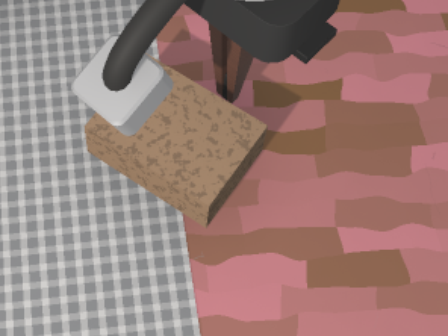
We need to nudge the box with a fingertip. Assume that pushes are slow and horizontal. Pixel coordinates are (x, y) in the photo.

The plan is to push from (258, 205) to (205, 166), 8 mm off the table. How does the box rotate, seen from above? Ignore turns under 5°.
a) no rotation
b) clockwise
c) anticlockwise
a
